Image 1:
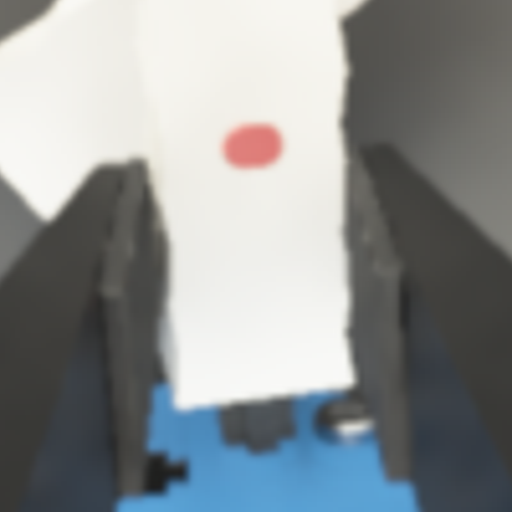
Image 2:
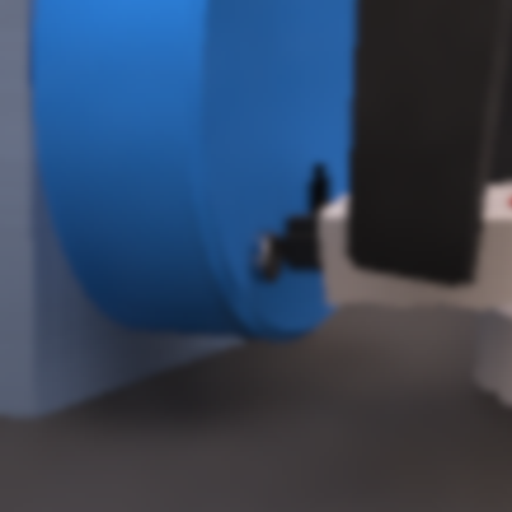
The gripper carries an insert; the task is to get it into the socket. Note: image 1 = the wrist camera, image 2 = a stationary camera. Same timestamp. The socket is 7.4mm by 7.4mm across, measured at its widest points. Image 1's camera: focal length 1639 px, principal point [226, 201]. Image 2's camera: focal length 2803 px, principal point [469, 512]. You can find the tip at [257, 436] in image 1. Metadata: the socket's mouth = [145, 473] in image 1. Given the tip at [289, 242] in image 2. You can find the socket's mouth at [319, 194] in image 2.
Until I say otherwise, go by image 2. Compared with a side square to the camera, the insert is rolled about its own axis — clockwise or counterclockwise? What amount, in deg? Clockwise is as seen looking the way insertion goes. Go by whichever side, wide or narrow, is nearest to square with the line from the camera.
Hard to tell from this view: somewhere between 10° clockwise and 31° counterclockwise. I'd look again from closer, or from another side.
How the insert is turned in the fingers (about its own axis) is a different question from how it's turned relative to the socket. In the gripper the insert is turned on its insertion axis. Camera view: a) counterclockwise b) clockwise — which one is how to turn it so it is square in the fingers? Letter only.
b
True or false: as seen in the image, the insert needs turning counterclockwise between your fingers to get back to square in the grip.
False
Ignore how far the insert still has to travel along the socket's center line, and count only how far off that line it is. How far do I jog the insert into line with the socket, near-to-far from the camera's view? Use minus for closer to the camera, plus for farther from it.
+9.8 mm
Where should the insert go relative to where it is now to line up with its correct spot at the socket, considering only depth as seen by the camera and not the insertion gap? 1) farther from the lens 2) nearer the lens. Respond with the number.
1
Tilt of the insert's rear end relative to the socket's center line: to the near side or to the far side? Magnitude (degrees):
Near side, 1°
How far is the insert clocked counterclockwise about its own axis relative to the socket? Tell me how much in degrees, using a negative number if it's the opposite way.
+9
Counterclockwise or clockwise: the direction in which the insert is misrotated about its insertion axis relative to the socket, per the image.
counterclockwise
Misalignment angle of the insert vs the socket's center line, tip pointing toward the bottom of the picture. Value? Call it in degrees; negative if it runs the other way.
+3
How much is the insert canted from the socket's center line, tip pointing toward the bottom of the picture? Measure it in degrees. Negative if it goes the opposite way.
+3
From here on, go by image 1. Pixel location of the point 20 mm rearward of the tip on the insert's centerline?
[247, 246]
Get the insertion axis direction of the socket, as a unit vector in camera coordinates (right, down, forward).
[0.06, 0.93, 0.36]
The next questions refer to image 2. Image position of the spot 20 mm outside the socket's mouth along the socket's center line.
[465, 203]
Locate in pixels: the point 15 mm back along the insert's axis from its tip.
[400, 243]
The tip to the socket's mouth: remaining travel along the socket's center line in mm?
0.3 mm
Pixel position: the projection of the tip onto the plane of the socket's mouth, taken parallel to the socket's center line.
[287, 241]
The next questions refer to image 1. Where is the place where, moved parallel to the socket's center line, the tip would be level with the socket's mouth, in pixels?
[257, 439]
